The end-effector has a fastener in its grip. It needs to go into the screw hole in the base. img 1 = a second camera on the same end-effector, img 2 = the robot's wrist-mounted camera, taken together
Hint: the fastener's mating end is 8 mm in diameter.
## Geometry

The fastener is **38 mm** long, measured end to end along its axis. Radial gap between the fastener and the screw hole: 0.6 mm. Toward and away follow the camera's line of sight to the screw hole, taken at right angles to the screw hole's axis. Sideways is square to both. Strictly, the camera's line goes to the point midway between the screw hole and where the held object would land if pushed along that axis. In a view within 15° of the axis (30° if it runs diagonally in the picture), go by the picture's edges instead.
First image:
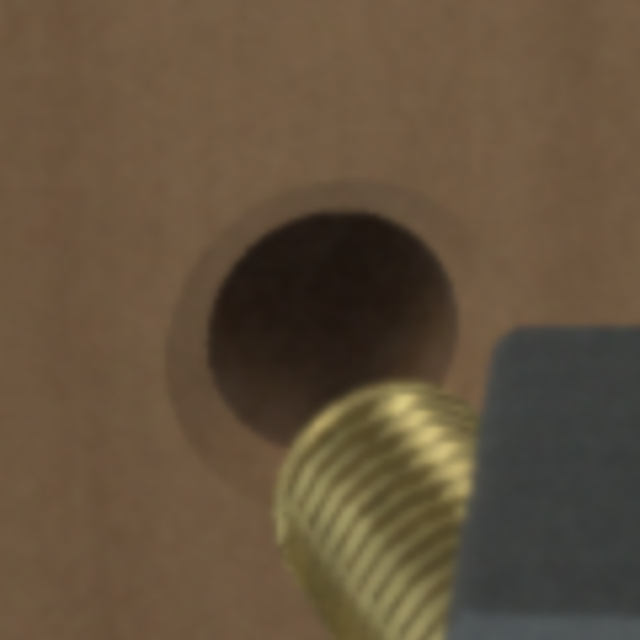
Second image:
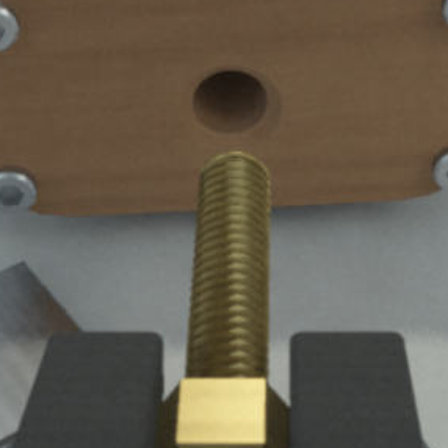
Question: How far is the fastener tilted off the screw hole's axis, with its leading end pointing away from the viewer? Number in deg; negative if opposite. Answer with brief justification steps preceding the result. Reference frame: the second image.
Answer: If it were straight, the fastener would be seen about 37° from end-on
It's seen about 45° from end-on
Its tail end leans 45 - 37 = 8° away from the viewer, so its leading end points toward the viewer
So: -8

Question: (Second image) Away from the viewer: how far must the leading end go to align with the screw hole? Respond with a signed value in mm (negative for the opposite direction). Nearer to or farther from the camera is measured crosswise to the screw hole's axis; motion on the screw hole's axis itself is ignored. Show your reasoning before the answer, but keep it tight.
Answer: The second image: leading end at (234, 176), screw hole at (230, 110)
The first image: leading end at (386, 489), screw hole at (340, 348)
Let g be the gap along the axis, d the offset away from the second image's camera, and s the offset to the right in the second image
s ≈ 0.0 mm
In the second image it looks 7.2 mm out along the axis: 0.56 g + 0.83 d = 7.2
In the first image it looks -0.4 mm across the axis (right is positive): 0.95 d + 0.32 s = -0.4
Solving: g = 13.5 mm, d = -0.4 mm
So: 0.4

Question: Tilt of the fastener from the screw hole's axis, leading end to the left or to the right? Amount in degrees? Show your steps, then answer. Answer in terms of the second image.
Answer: Leading end at (234, 176)
30 mm back along its center line: (225, 415)
If it were straight, that would be at (248, 384)
The difference has a component of 25.5 px to the left
At about 11.23 px/mm, that's 25.5 / 11.23 = 2.3 mm
Its tail end leans asin(2.3 / 30) = 4° that way, so its leading end points to the right
So: 4° right
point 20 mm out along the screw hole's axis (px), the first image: (432, 566)
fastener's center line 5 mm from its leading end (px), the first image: (431, 556)
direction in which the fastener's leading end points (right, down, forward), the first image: [-0.37, -0.18, 0.91]
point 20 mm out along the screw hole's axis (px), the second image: (237, 217)
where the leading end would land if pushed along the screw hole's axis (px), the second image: (230, 107)
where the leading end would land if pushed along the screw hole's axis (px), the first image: (328, 349)

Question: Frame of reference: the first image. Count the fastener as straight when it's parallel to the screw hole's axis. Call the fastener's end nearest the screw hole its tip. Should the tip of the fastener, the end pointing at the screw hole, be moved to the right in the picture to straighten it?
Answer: Yes
